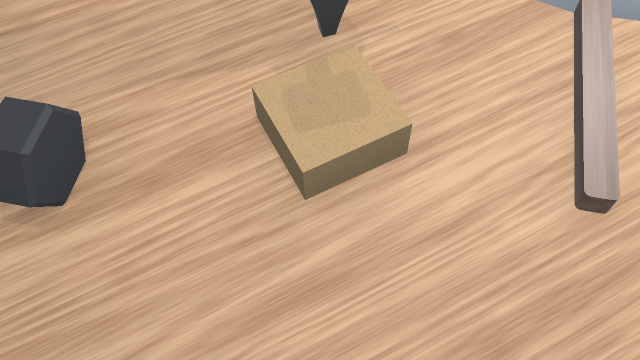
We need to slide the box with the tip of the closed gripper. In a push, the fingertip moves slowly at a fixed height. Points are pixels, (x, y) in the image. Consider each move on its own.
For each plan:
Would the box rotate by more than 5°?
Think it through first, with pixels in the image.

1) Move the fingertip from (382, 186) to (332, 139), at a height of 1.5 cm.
Center of mass: (330, 120)
Looking along the push, its line passes 0.8 cm left of the center of mass.
Pushing on the left turns it clockwise.
Answer: Yes

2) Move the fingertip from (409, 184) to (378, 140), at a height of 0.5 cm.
Center of mass: (330, 120)
Looking along the push, its line passes 2.2 cm right of the center of mass.
Pushing on the right turns it counterclockwise.
Answer: Yes
